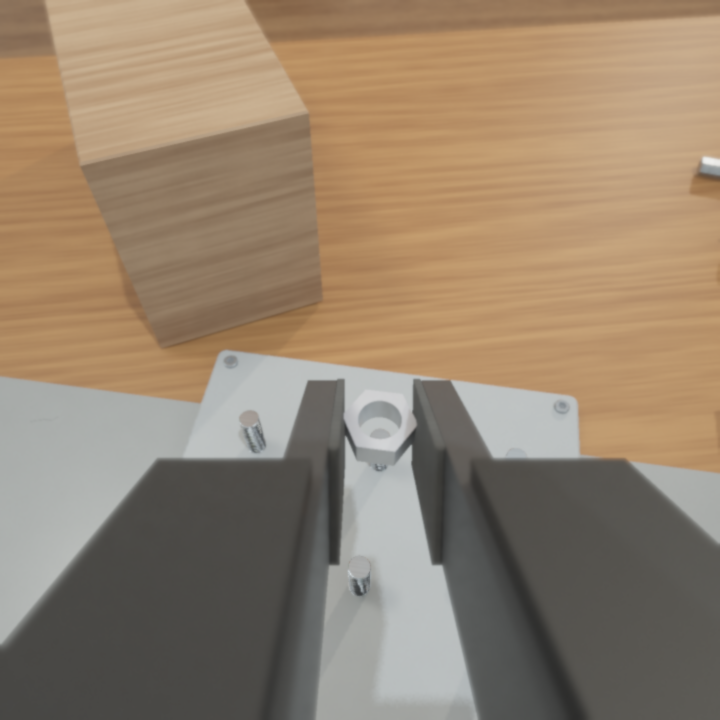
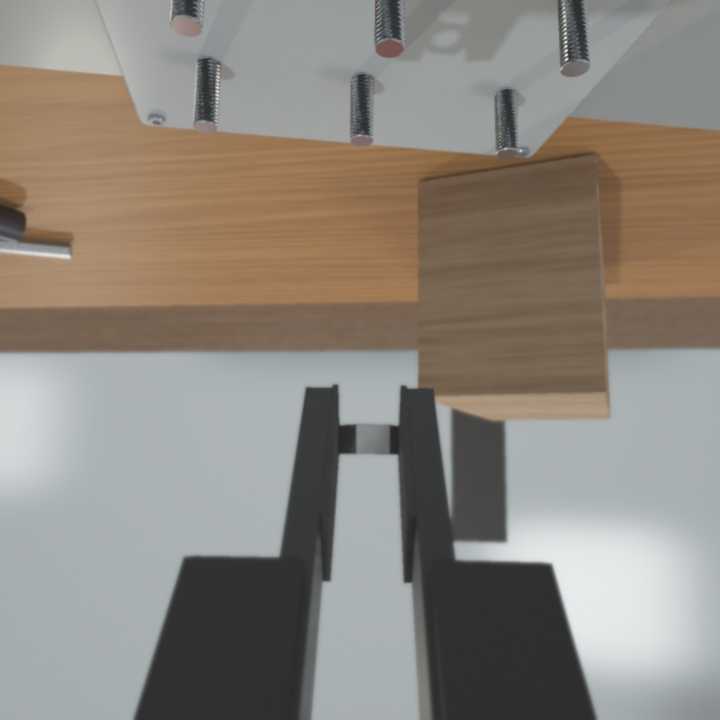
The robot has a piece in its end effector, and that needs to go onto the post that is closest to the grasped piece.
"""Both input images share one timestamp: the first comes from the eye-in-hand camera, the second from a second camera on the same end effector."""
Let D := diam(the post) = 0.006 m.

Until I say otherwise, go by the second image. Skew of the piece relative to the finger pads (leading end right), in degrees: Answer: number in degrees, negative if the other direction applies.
0

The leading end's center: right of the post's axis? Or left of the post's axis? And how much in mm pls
left, 3.1 mm

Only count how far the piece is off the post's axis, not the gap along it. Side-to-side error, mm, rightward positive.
-3.1 mm

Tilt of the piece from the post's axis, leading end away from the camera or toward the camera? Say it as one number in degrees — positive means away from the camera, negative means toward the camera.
0

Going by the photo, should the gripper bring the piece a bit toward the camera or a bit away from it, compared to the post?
A bit away from the camera, 1.6 mm.

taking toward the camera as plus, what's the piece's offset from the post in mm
+1.6 mm

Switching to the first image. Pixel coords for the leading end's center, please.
(379, 435)

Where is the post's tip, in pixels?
(359, 567)

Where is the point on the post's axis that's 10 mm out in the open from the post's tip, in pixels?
(359, 554)

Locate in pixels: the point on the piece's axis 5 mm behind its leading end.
(379, 419)

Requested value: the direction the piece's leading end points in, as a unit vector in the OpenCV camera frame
[0.01, 0.57, 0.82]

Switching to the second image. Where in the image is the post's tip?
(389, 49)

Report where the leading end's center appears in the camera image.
(368, 424)

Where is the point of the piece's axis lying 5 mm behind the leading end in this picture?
(368, 454)

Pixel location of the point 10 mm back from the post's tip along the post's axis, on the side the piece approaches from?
(389, 97)

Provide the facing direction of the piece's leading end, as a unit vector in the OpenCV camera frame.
[0.01, -0.99, 0.15]

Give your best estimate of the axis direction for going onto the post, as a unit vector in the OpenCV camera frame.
[0.01, -0.99, 0.15]

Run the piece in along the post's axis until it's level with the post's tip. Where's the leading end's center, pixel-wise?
(373, 43)

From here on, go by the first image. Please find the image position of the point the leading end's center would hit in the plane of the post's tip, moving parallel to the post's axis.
(371, 573)
